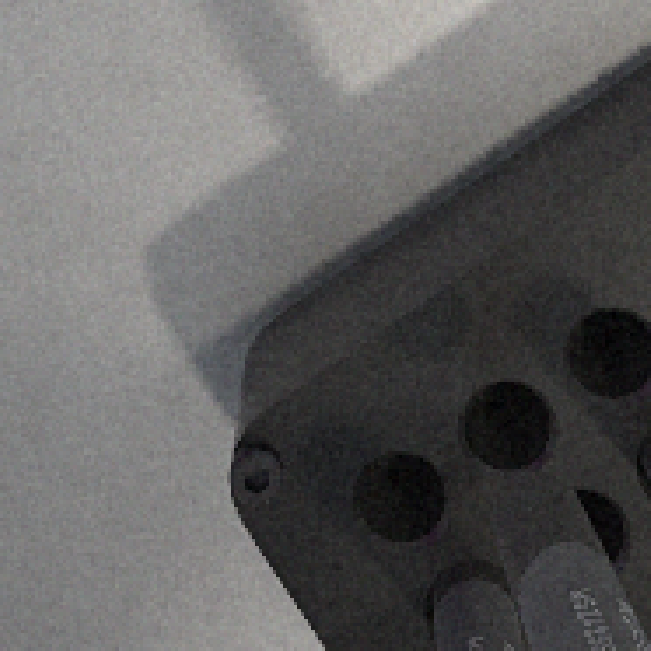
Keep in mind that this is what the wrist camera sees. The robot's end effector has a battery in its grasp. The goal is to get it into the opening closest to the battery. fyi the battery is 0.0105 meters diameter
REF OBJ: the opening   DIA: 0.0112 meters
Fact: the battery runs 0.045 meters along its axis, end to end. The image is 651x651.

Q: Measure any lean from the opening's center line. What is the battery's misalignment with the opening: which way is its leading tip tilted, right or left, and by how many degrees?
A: Left, 5 degrees
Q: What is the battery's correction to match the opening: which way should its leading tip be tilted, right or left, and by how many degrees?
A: Right, 5 degrees
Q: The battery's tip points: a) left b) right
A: a
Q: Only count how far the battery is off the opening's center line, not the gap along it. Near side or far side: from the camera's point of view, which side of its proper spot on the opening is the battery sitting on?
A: Near side
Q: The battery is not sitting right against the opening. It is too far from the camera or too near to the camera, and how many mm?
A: Too near to the camera, by 0.7 mm.
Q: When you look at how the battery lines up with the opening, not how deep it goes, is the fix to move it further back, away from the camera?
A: Yes
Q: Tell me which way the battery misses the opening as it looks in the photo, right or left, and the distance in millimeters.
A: Right, 1.2 millimeters
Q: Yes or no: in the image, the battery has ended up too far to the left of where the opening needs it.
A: No
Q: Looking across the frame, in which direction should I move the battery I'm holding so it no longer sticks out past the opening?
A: To the left.
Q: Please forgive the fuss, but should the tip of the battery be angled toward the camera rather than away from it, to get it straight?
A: Yes
